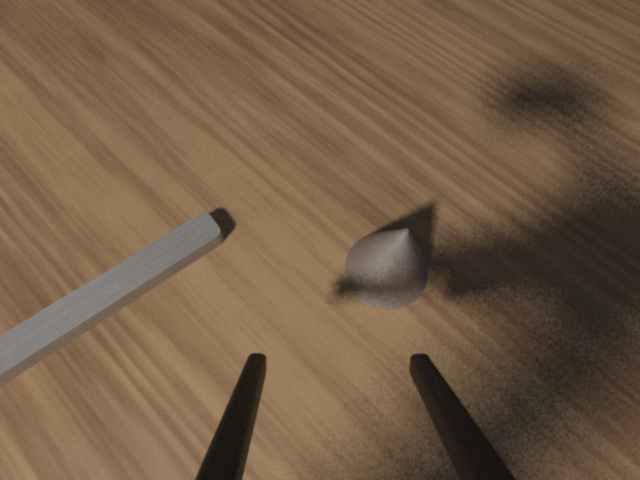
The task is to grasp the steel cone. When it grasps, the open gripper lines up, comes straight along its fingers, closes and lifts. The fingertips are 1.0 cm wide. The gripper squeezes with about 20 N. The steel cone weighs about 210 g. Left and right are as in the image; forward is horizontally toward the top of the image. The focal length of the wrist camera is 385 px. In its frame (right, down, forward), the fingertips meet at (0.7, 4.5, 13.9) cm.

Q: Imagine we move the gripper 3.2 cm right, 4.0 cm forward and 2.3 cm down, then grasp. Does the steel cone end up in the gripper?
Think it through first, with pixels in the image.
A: Open fingertips: (346, 278) and (458, 279)
Their height above the table: 3.0 cm
Way in: clear.
Between the pads: nothing. They close 0.4 cm short of it.
Answer: No.
